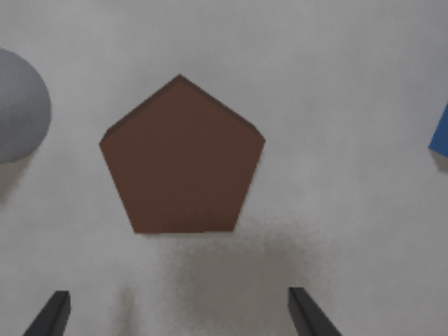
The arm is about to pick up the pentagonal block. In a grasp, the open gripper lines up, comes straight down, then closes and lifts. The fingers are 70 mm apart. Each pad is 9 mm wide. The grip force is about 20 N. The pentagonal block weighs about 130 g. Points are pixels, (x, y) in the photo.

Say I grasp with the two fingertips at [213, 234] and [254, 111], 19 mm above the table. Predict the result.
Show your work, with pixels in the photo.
Way in: clear.
The fingers overlap it by 16 mm from their tips.
Width at the pads: 55 mm
Once gripped, the pads press on it about 20° from head-on.
Weight: about 130 g
Center of mass: [181, 158], 28 mm horizontally from the middle of where it's gripped
The pads can hold that.
Answer: It's held firmly, and lifts cleanly.
